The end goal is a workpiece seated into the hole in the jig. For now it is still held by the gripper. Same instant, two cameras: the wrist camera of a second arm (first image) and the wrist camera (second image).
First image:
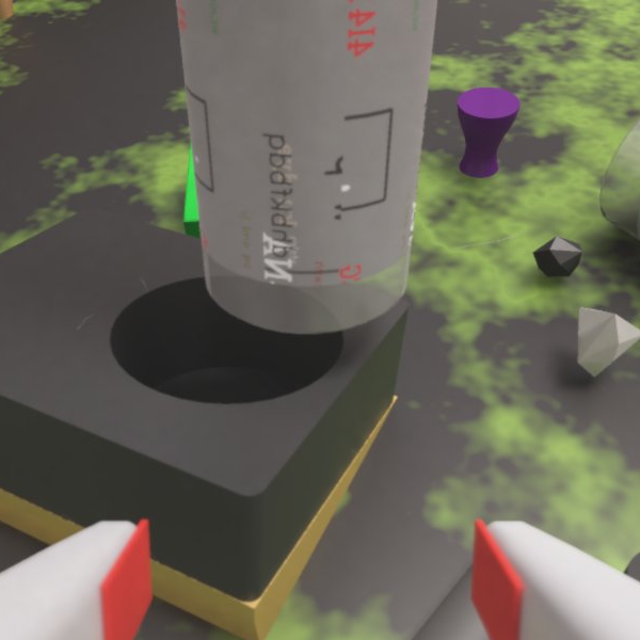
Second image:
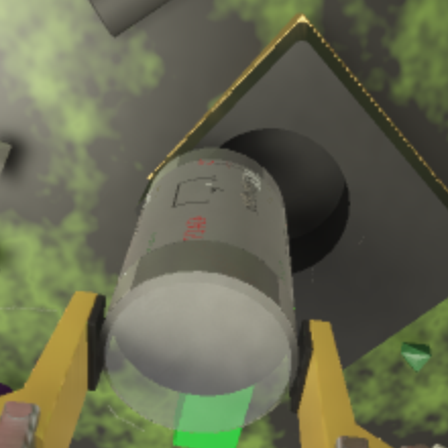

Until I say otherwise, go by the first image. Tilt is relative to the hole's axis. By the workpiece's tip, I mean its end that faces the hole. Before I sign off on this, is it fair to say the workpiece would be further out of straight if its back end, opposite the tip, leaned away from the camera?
No
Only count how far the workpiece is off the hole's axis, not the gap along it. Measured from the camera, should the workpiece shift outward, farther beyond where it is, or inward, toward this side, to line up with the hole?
Inward
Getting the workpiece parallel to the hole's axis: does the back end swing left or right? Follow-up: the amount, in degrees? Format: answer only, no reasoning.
right, 3°
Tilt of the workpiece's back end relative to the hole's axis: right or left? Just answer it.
left
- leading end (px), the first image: (306, 280)
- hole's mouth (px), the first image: (228, 332)
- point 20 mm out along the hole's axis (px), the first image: (227, 266)
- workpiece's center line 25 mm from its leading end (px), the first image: (306, 191)
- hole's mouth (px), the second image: (271, 207)
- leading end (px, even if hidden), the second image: (216, 215)
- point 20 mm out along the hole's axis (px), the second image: (269, 229)
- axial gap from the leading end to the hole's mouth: 14.9 mm
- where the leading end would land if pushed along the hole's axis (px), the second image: (220, 199)
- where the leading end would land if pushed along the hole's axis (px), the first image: (303, 327)
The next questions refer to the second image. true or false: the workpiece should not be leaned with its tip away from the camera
true
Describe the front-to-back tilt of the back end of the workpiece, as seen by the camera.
Leaning toward the camera
